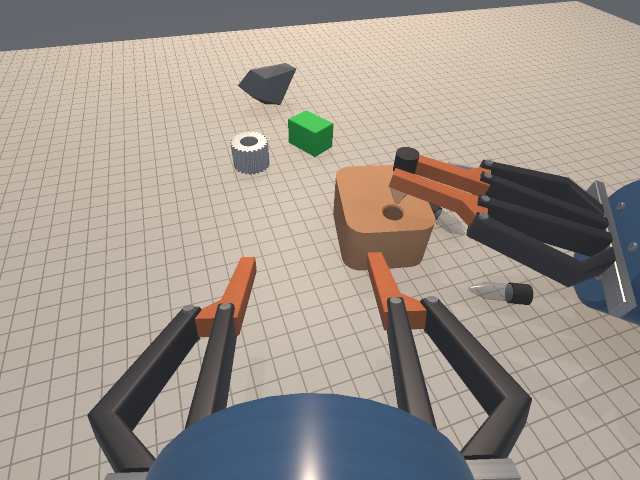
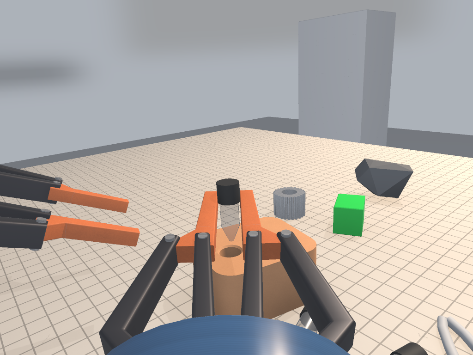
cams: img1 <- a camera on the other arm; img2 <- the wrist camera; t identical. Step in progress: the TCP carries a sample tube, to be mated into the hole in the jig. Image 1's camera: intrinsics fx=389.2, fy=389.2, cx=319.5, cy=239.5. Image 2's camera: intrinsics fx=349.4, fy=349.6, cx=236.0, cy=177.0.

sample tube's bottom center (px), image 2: [231, 240]
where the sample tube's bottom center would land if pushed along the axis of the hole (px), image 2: [232, 251]
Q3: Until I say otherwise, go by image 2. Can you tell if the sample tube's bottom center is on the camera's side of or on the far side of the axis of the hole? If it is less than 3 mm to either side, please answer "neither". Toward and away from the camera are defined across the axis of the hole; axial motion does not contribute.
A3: neither
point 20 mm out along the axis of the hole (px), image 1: [398, 188]
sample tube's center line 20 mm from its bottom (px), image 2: [229, 209]
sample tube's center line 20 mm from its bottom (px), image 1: [402, 177]
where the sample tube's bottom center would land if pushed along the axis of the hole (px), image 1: [394, 211]
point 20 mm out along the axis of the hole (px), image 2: [228, 221]
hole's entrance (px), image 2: [230, 250]
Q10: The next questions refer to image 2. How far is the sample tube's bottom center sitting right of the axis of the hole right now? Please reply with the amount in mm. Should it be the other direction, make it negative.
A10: +1.2
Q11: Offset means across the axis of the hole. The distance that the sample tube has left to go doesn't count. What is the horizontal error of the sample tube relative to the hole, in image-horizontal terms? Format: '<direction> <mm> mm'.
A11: right 1.2 mm
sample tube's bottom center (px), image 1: [396, 202]
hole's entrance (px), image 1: [393, 212]
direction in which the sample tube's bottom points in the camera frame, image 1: [-0.03, 0.69, 0.72]
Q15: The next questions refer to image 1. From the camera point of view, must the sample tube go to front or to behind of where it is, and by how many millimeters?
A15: To front, 1.2 mm
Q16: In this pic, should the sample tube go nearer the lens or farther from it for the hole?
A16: Nearer
